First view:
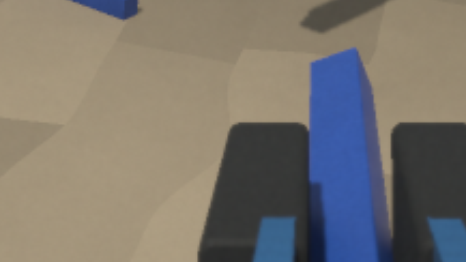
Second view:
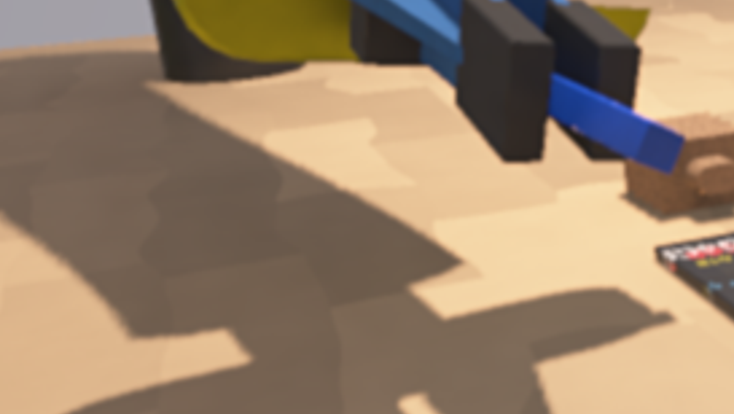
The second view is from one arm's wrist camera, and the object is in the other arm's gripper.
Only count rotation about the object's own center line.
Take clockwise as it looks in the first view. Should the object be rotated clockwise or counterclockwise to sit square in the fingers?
Clockwise

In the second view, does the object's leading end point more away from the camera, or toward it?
Toward

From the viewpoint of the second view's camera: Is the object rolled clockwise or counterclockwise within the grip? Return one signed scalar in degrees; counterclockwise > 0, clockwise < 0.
-20
